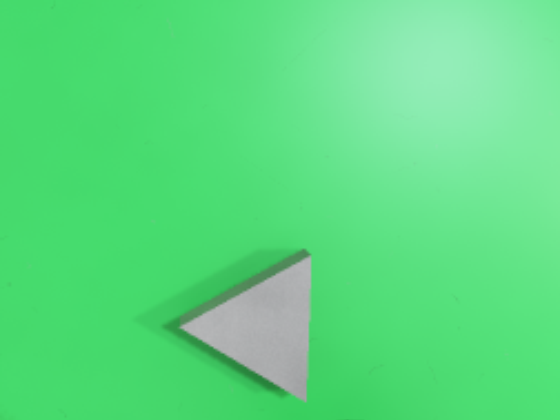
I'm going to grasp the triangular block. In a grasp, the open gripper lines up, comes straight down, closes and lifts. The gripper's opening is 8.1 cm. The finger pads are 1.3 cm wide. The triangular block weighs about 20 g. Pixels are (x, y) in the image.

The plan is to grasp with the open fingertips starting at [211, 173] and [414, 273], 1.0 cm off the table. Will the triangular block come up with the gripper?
No
